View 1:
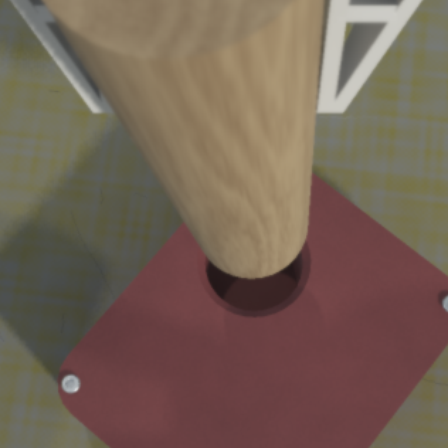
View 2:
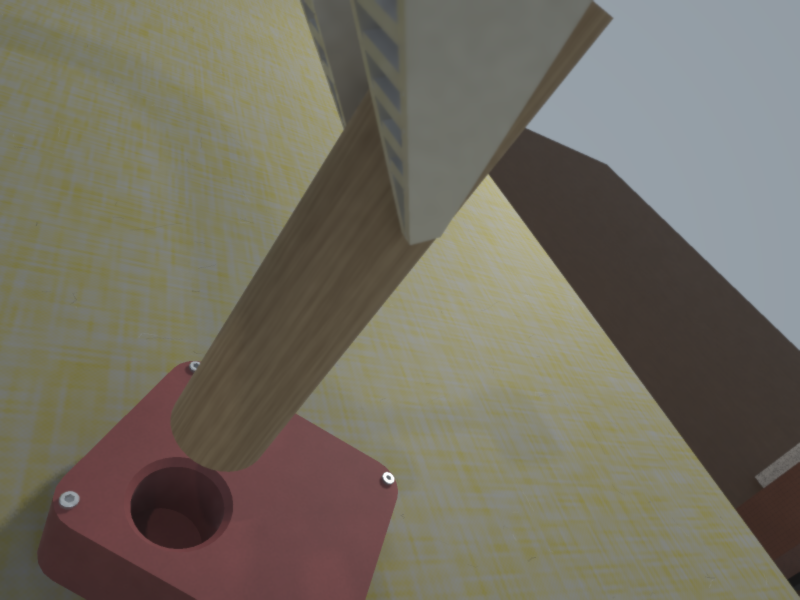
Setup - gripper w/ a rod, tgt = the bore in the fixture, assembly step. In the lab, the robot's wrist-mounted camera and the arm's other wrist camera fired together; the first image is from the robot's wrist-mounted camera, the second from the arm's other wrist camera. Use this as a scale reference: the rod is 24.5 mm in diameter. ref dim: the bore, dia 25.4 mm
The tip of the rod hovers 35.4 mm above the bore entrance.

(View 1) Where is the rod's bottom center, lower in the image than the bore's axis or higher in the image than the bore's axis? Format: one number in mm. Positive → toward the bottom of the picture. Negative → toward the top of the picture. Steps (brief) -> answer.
Bottom at (251, 222), bore at (254, 261)
Gap along the axis ≈ 35.4 mm
Pushed straight in, it lands at (248, 260)
Its miss has a component of 0.2 px toward the top of the picture
Scale that way ≈ 3.77 px/mm
Offset = 0.2 / 3.77 = 0.1 mm
Answer: -0.1

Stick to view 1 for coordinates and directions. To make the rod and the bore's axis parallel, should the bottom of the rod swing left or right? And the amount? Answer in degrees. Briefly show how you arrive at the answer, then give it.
Bottom at (251, 222)
50 mm back along its center line: (235, 158)
If it were straight, that would be at (259, 134)
The difference has a component of 23.9 px left
At about 6.3 px/mm, that's 23.9 / 6.3 = 3.8 mm
Its top leans asin(3.8 / 50) = 4° that way, so its bottom points right
Answer: Left, 4°

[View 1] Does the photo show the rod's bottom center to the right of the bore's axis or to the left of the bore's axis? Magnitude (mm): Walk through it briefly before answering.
Bottom at (251, 222), bore at (254, 261)
Gap along the axis ≈ 35.4 mm
Pushed straight in, it lands at (248, 260)
Its miss has a component of 5.7 px left
Scale that way ≈ 3.88 px/mm
Offset = 5.7 / 3.88 = 1.5 mm
Answer: Left, 1.5 mm

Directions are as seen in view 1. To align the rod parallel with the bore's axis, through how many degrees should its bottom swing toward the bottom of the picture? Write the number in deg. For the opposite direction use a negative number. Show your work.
Bottom at (251, 222)
50 mm back along its center line: (235, 158)
If it were straight, that would be at (259, 134)
The difference has a component of 22.8 px toward the bottom of the picture
At about 5.92 px/mm, that's 22.8 / 5.92 = 3.9 mm
Its top leans asin(3.9 / 50) = 4° that way, so its bottom points toward the top of the picture
Answer: 4

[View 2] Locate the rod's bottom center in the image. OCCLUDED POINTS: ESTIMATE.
(220, 426)

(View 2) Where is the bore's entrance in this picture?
(180, 501)

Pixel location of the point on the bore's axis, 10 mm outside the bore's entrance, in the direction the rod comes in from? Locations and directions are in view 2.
(191, 481)

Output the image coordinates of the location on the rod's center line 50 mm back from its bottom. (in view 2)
(318, 289)

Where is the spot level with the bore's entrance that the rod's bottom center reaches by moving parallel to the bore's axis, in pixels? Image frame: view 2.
(181, 506)
